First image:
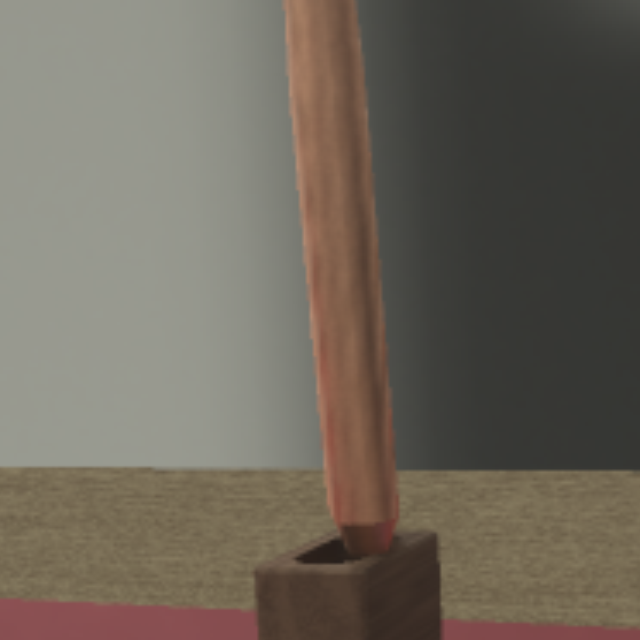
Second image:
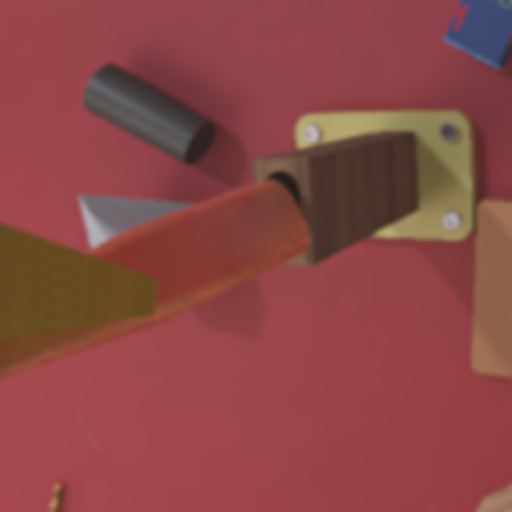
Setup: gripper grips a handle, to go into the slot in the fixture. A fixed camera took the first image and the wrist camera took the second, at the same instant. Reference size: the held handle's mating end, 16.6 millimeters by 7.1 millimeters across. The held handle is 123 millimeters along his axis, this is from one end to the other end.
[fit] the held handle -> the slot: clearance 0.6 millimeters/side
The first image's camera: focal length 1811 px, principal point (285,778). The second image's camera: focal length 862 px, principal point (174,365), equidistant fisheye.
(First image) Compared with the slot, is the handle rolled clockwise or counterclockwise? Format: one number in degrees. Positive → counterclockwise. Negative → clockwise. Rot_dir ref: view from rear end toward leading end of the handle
27
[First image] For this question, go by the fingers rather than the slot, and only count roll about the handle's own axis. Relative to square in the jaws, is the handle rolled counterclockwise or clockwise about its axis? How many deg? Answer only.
counterclockwise, 27°
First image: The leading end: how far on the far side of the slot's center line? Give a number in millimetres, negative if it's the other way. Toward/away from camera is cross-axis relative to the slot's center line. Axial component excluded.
-0.9
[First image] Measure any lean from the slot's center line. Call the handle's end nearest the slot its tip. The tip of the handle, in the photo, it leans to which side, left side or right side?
right
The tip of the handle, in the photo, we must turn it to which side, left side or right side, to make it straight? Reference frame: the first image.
left
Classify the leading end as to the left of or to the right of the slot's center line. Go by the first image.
right
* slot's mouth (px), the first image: (348,548)
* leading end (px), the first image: (366,546)
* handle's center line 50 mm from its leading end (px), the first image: (323,60)
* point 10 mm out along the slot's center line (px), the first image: (343,457)
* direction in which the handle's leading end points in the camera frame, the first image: [0.10, 0.94, 0.31]
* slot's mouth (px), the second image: (283,212)
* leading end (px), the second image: (291,213)
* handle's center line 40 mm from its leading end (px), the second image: (183,259)
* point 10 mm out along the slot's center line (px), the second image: (260,220)
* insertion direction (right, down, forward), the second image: [0.55, -0.32, 0.77]
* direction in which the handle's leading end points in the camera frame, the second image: [0.57, -0.34, 0.75]
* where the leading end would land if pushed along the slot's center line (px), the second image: (292,213)
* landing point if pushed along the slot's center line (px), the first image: (366,548)
